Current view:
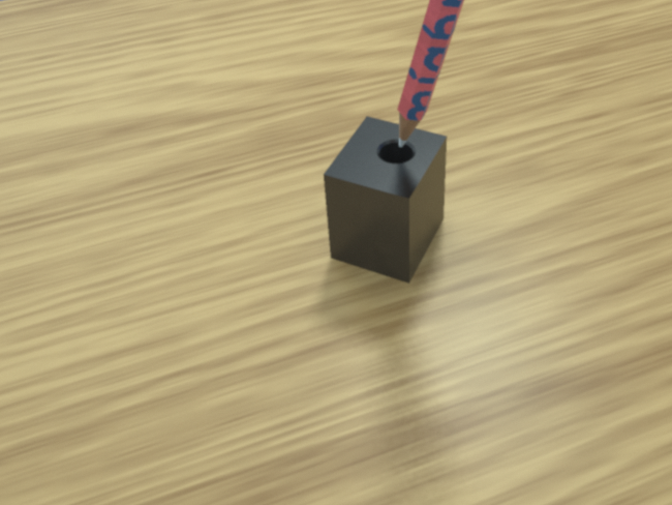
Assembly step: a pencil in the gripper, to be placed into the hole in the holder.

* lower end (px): [400, 146]

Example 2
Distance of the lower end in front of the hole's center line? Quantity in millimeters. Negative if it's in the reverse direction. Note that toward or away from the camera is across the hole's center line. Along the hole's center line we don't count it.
+1.6

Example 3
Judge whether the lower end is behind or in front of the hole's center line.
in front
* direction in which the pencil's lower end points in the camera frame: [-0.18, 0.66, 0.73]
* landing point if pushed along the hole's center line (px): [400, 154]

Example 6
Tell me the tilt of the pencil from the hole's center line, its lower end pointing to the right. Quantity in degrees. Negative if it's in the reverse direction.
-12
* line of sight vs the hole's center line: 51°

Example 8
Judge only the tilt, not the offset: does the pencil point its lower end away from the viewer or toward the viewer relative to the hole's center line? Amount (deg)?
away, 9°

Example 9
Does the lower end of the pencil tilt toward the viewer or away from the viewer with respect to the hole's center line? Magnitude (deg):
away, 9°
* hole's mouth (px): [396, 151]
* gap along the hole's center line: 3.2 mm
